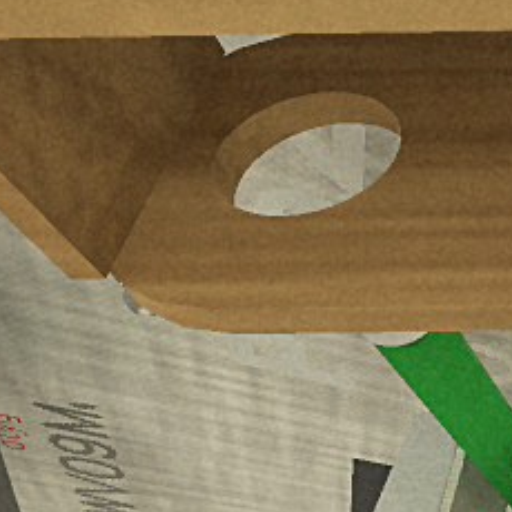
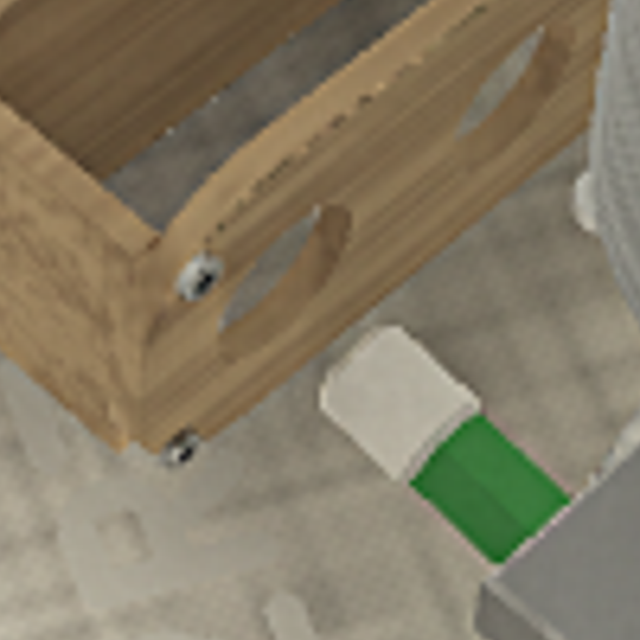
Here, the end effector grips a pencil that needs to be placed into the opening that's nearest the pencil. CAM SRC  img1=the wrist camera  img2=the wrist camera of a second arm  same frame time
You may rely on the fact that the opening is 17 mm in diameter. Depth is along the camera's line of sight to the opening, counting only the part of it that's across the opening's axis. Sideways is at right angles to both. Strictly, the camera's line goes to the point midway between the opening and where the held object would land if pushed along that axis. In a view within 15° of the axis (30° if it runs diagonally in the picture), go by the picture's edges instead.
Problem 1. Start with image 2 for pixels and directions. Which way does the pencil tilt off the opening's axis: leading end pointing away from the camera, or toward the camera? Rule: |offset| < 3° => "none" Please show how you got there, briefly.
If it were straight, the pencil would be seen about 72° from end-on
It's seen about 77° from end-on
Its back end leans 77 - 72 = 5° away from the camera, so its leading end points toward the camera
Answer: toward

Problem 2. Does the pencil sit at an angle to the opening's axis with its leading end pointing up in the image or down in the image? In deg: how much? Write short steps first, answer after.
Leading end at (352, 360)
10 mm back along its center line: (436, 439)
If it were straight, that would be at (438, 434)
The difference has a component of 5.3 px down in the image
At about 11.92 px/mm, that's 5.3 / 11.92 = 0.4 mm
Its back end leans asin(0.4 / 10) = 2° that way, so its leading end points up in the image
Answer: 2° up

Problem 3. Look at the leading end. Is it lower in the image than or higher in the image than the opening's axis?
lower

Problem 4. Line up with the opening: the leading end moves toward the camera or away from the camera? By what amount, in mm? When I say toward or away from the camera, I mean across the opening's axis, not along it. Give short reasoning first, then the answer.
Image 2: leading end at (352, 360), opening at (284, 283)
Image 1: leading end at (355, 253), opening at (326, 181)
Let g be the gap along the axis, d the offset away from image 2's camera, and s the offset downward in image 2
s ≈ 1.2 mm
In image 2 it looks 8.6 mm out along the axis: 0.94 g + 0.34 d = 8.6
In image 1 it looks -1.3 mm across the axis (right is positive): 0.9 d - 0.44 s = -1.3
Solving: g = 9.5 mm, d = -0.9 mm
Answer: 0.9 mm away
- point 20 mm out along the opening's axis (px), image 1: (411, 318)
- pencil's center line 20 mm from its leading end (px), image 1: (433, 356)
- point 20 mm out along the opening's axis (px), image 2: (454, 428)
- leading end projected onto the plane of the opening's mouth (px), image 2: (272, 292)
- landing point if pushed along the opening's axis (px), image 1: (311, 182)
